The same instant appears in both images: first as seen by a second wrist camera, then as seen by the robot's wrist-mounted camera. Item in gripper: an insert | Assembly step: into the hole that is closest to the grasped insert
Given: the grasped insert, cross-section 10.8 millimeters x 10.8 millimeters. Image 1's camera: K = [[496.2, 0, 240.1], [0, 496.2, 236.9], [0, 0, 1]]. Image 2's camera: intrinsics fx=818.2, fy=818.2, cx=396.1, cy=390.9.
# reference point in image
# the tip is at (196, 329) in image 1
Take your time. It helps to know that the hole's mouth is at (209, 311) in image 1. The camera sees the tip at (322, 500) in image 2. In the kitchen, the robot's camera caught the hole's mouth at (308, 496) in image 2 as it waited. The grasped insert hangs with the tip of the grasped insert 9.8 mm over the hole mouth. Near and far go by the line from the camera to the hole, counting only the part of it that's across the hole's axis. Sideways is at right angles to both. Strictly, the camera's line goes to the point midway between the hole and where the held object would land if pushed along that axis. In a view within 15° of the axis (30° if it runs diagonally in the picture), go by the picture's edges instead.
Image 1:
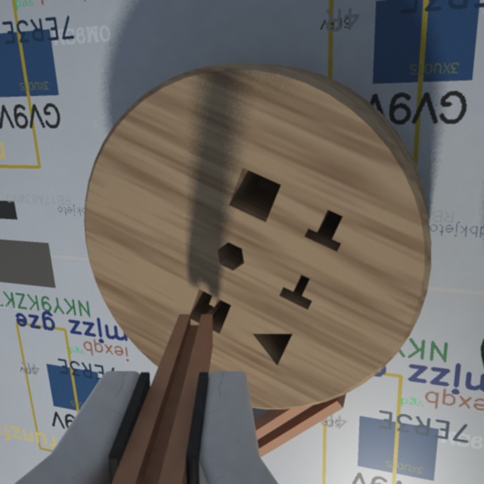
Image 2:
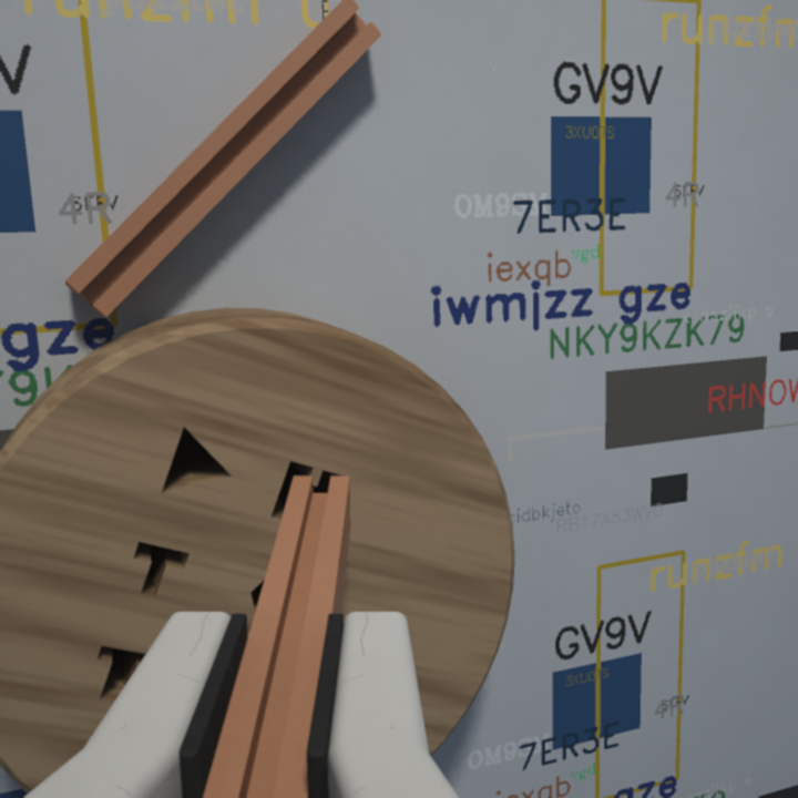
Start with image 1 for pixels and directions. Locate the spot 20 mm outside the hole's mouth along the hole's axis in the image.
(185, 339)
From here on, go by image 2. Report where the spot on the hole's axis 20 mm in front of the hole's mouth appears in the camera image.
(331, 527)
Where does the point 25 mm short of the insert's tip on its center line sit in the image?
(309, 567)
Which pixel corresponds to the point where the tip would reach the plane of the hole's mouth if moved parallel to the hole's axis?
(311, 486)
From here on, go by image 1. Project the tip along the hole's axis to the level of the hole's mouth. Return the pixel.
(207, 316)
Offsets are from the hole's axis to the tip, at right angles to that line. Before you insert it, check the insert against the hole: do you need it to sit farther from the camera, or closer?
Closer
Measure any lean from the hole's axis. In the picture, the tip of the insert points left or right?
left
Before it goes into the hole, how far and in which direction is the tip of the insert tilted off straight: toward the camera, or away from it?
18° away from the camera
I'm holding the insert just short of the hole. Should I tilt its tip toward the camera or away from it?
Toward the camera.
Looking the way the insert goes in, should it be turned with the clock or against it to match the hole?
With it
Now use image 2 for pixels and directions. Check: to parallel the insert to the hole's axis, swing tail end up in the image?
yes
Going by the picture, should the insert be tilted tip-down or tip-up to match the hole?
tip-down
